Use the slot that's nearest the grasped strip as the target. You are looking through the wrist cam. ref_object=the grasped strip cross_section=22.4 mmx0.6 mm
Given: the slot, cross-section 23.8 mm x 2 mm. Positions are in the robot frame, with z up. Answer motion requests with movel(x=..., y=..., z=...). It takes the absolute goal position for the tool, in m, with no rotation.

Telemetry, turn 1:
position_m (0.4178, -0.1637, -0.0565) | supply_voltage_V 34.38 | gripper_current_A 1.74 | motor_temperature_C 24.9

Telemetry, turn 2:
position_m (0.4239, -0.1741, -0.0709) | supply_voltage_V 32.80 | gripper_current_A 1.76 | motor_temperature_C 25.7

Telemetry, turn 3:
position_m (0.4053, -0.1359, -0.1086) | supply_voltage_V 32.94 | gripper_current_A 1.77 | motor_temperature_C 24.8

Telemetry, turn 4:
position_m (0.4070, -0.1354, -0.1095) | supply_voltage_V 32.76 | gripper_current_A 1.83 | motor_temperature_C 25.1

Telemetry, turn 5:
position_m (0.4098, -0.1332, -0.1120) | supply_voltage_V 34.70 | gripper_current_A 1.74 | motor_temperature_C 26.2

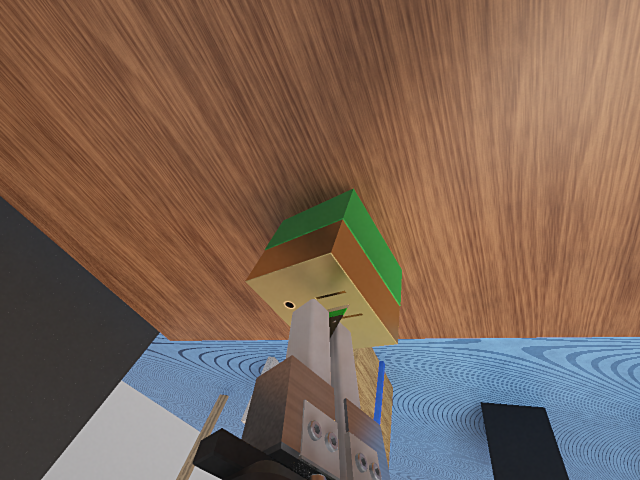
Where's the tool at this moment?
(0.4098, -0.1332, -0.1120)

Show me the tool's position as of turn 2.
(0.4239, -0.1741, -0.0709)
